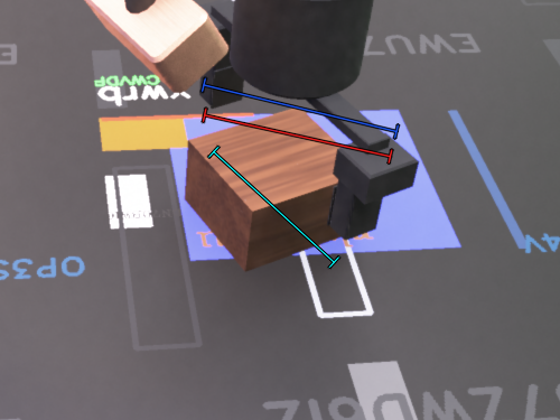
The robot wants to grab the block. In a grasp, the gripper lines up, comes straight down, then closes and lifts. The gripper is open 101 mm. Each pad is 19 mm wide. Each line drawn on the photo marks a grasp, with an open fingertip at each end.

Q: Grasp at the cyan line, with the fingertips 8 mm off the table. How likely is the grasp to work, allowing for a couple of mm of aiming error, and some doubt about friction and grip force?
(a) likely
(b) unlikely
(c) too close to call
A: a
